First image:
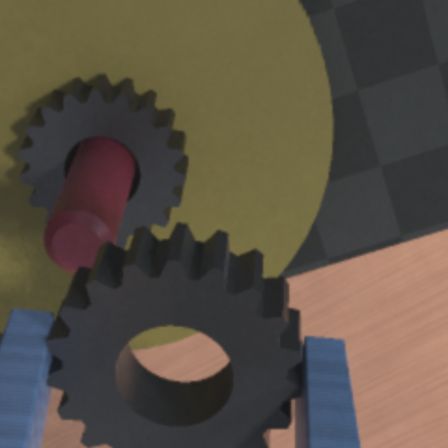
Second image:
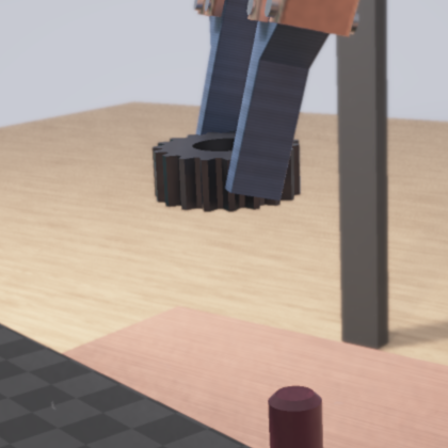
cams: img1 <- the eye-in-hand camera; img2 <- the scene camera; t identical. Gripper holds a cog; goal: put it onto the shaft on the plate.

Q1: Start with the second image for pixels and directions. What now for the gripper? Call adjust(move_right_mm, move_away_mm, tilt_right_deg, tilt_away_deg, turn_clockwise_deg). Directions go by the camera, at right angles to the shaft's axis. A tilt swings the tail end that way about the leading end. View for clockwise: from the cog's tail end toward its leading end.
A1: adjust(14.3, -18.7, -1, 1, 0)
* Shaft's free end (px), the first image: [77, 247]
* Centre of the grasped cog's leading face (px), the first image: [182, 334]
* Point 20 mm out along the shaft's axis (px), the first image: [60, 296]
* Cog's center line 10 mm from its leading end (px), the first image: [176, 369]
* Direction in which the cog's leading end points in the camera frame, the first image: [-0.01, -0.54, 0.84]
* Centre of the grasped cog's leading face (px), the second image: [227, 193]
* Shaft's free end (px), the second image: [294, 393]
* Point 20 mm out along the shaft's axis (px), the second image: [292, 313]
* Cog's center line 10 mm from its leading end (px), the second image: [226, 153]
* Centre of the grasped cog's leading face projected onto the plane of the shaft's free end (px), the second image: [235, 366]
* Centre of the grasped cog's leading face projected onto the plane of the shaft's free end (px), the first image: [197, 213]
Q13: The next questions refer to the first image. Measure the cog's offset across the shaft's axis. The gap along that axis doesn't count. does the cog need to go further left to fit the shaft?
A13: yes
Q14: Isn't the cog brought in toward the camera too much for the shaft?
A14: Yes
